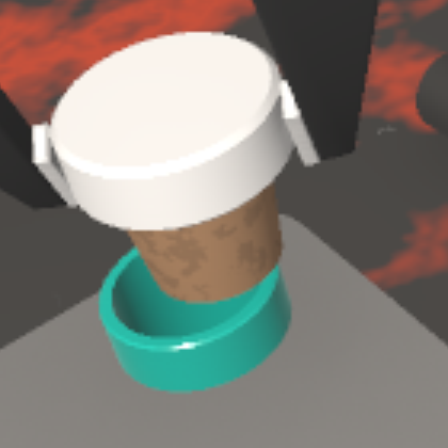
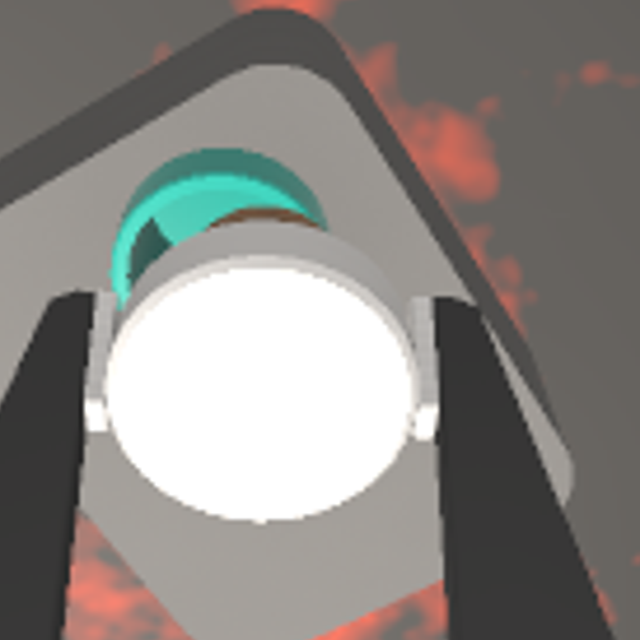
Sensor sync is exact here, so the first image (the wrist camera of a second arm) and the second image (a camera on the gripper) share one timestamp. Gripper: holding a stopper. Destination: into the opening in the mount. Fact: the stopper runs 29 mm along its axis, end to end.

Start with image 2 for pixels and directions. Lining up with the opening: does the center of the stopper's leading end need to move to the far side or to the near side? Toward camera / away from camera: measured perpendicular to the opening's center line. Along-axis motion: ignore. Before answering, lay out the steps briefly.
Image 2: leading end at (264, 279), opening at (221, 275)
Image 1: leading end at (217, 256), opening at (187, 282)
Let g be the gap along the axis, d the offset away from image 2's camera, and s the offset to the right in image 2
s ≈ 5.2 mm
In image 2 it looks 0.0 mm out along the axis: 0.43 g + 0.9 d - 0.03 s = 0.0
In image 1 it looks 2.0 mm out along the axis: 0.77 g - 0.61 d - 0.2 s = 2.0
Solving: g = 3.0 mm, d = -1.2 mm
Answer: far side
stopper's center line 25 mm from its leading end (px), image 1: (170, 118)
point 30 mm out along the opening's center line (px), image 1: (127, 117)
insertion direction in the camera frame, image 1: [0.17, 0.72, 0.68]
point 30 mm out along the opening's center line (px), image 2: (209, 400)
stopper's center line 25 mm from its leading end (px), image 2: (262, 382)
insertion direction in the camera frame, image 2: [0.05, -0.24, 0.97]
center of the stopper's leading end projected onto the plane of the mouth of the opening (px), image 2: (264, 269)
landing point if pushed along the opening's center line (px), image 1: (223, 271)
